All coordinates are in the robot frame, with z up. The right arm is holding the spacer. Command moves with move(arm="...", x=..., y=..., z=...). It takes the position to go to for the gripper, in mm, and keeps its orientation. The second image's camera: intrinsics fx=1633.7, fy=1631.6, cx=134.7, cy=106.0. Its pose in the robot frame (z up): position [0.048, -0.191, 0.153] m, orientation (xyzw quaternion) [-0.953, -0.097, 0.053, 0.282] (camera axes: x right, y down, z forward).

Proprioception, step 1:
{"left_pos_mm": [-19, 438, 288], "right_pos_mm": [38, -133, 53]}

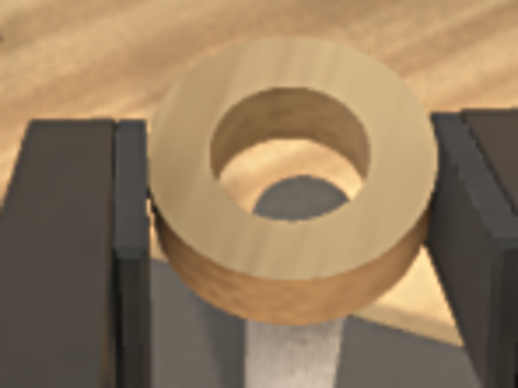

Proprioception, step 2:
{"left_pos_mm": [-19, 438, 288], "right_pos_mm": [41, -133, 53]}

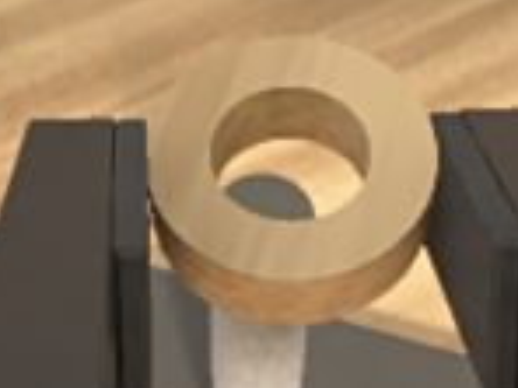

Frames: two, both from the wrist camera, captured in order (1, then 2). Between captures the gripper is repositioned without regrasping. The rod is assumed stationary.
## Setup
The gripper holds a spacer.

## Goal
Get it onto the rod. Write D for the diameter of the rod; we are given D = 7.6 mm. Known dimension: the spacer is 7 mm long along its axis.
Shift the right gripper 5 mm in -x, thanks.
move(arm="right", x=36, y=-133, z=53)
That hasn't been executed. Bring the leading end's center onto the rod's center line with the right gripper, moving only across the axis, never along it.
move(arm="right", x=39, y=-133, z=53)
